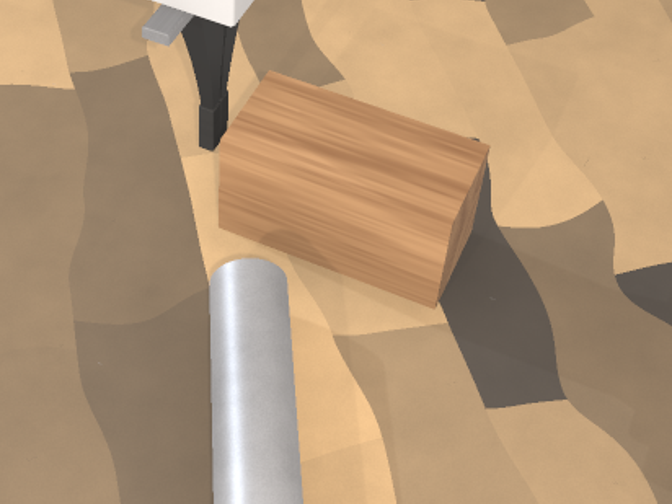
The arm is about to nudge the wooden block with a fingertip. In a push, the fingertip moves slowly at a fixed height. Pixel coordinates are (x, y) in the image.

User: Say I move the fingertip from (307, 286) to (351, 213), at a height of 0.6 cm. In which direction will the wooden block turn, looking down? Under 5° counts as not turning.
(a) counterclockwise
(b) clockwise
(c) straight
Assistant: c
